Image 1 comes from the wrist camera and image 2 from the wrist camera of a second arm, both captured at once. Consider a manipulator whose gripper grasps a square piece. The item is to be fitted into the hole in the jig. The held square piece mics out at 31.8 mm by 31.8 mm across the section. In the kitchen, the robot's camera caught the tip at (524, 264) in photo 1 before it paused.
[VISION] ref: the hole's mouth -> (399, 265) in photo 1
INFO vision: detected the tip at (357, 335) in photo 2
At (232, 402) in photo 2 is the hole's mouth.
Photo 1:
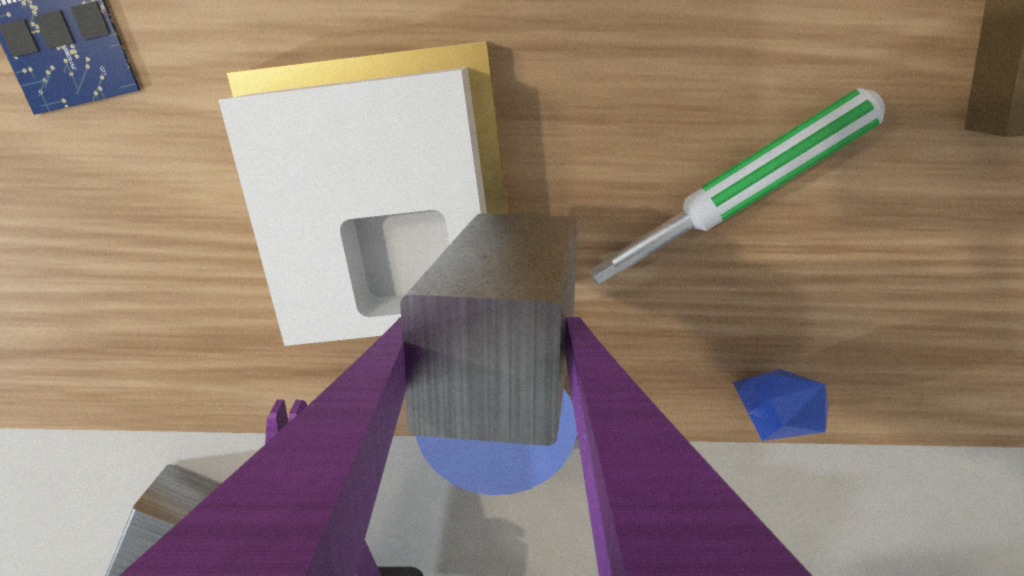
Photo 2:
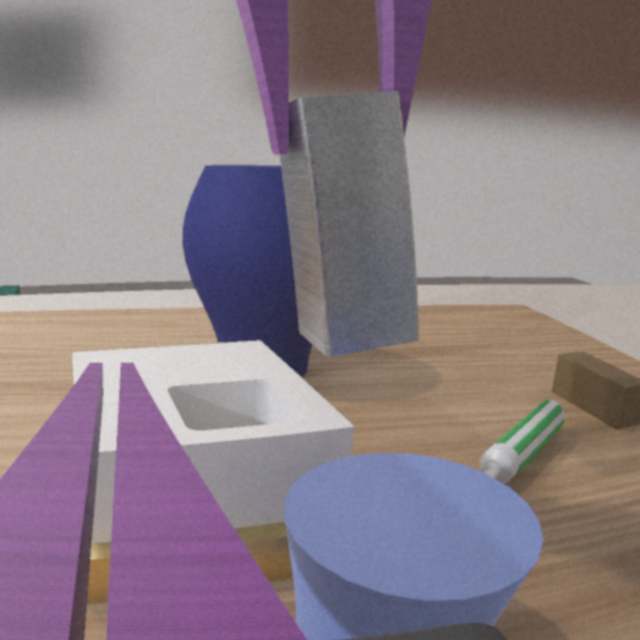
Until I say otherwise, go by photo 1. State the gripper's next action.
Swing the square piece's back end 8° right, pivoting on its tip. Roll it 7° counterclockwise, as seen from its back end. Move the square piece 39.4 mm left and 16.8 mm away from the camera. Then push it straight in.
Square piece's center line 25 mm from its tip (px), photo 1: (513, 291)
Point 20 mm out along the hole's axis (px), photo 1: (389, 285)
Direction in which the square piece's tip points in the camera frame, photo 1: [0.14, -0.32, 0.94]
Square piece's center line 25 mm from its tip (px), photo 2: (351, 259)
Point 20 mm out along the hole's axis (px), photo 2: (234, 341)
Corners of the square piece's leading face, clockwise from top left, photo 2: (298, 330), (382, 316), (421, 340), (326, 357)
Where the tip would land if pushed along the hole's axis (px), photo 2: (352, 389)
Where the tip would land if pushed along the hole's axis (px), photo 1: (523, 247)
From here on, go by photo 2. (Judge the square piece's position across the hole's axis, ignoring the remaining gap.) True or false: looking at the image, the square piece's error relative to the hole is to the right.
True
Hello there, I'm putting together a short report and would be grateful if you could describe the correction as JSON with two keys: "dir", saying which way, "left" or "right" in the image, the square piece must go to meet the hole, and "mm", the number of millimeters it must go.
{"dir": "left", "mm": 38.7}
